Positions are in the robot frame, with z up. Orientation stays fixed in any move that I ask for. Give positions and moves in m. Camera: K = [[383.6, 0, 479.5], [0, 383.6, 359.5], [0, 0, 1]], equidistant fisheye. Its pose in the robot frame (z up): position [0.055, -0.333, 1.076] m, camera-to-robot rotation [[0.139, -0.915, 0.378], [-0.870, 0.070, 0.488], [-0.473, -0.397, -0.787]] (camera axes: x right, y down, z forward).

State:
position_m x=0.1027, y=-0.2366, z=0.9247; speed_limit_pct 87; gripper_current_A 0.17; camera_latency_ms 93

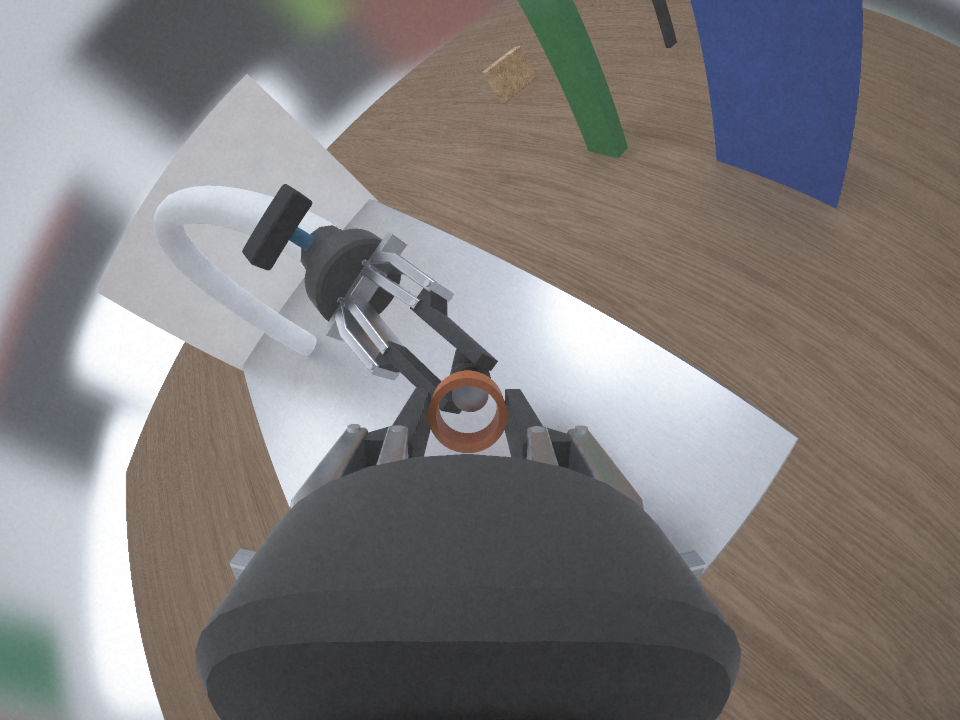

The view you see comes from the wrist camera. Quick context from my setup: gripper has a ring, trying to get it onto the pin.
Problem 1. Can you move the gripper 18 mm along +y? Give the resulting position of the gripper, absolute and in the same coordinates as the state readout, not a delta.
x=0.1027, y=-0.2186, z=0.9247
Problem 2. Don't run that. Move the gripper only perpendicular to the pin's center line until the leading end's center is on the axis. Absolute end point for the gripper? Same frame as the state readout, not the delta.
x=0.1052, y=-0.2381, z=0.9255
